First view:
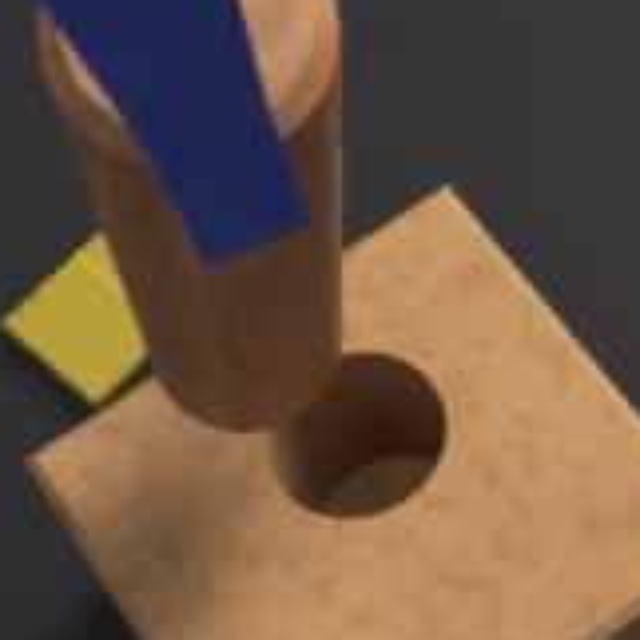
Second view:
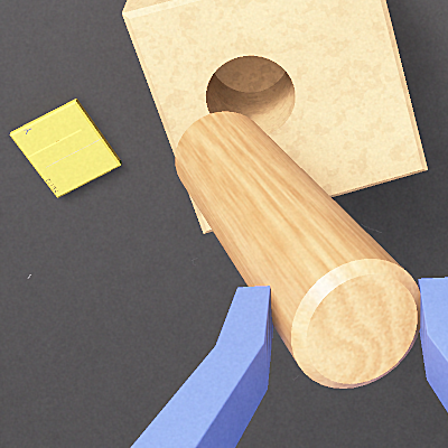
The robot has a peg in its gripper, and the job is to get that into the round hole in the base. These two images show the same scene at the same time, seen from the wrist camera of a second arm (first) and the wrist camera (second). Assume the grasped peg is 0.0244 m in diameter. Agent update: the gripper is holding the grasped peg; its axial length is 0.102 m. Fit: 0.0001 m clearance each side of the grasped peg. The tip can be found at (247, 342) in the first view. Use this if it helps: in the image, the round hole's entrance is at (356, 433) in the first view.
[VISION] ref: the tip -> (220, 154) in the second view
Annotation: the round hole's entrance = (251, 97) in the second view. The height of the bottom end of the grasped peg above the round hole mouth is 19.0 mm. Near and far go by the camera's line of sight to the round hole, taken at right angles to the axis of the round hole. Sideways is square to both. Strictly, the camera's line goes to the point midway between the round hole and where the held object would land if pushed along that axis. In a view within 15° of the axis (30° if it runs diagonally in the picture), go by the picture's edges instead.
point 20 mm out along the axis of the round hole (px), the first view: (328, 369)
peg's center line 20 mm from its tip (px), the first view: (239, 300)
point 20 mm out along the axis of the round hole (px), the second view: (251, 124)
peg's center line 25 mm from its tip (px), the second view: (245, 184)
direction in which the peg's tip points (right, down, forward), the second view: [-0.44, -0.26, 0.86]
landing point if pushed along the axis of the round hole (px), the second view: (221, 126)
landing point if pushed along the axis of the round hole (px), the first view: (278, 404)
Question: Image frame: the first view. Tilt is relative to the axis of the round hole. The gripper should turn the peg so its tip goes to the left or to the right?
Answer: So the tip goes to the right.
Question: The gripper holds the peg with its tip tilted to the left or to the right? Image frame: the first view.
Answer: The tip is tilted to the left.
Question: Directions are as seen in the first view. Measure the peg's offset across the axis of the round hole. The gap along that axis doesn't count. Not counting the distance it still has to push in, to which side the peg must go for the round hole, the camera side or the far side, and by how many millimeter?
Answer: To the camera side, 9.0 mm.
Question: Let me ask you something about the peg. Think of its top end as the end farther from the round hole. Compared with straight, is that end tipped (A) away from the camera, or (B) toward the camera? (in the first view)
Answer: B
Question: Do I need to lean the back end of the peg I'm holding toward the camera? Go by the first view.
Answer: No.
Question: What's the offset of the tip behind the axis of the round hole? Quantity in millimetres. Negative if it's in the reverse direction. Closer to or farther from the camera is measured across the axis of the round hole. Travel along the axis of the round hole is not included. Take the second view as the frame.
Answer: 8.9
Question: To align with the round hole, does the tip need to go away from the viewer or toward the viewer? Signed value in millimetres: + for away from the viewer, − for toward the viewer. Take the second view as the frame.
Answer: -8.9
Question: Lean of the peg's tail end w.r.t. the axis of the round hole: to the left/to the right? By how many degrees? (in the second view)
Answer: 14.3 degrees right
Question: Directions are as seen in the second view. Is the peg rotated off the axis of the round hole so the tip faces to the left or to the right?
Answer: left
